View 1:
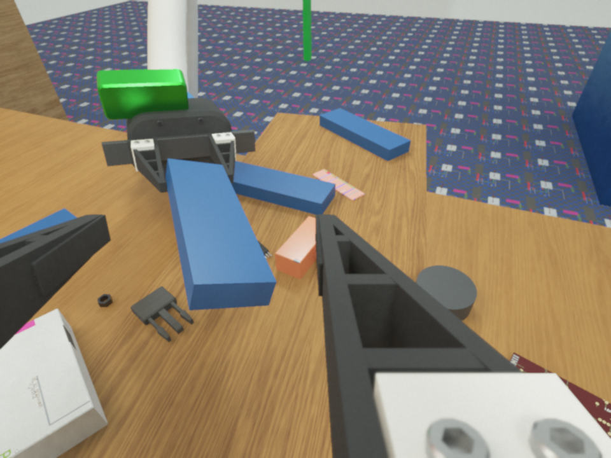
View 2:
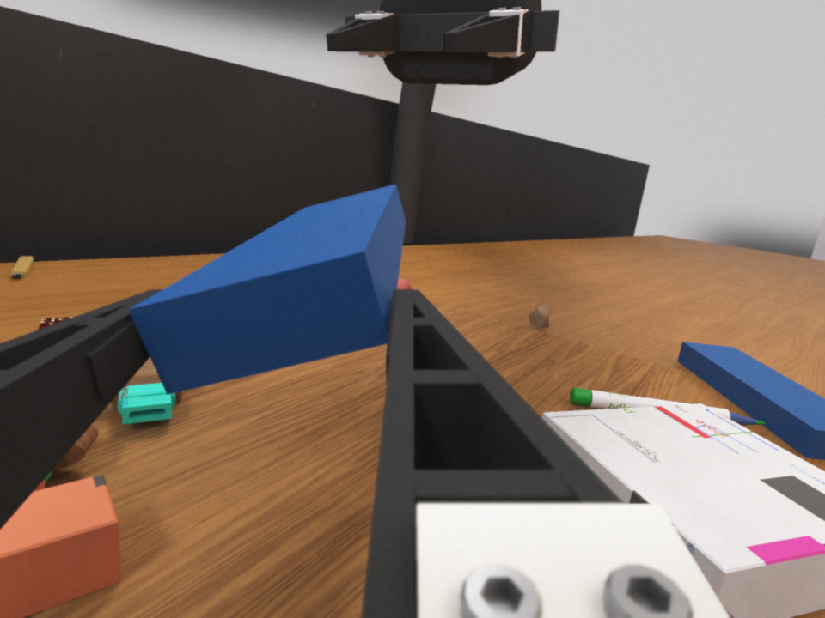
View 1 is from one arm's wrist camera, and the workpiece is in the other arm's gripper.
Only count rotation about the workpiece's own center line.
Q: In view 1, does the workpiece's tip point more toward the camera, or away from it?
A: Toward
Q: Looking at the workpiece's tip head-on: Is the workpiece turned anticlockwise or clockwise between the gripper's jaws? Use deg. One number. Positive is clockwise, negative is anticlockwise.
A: 14.0
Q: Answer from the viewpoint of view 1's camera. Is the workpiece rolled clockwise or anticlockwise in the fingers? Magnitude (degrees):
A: Clockwise, 14.0°
